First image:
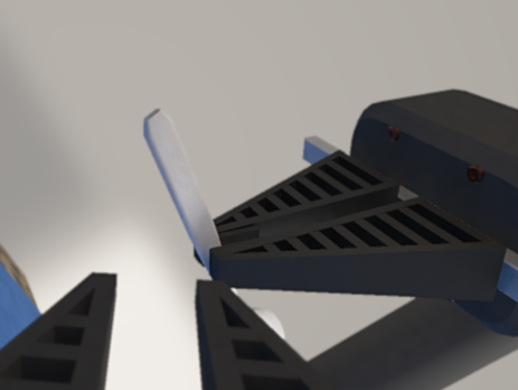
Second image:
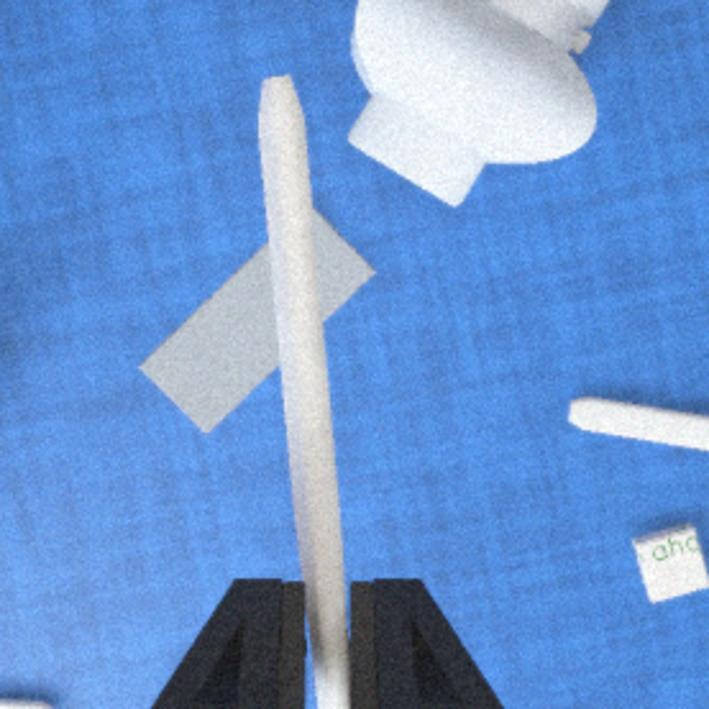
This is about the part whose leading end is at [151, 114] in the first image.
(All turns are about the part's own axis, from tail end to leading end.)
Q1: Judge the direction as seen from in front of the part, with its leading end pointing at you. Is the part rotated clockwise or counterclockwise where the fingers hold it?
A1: Counterclockwise
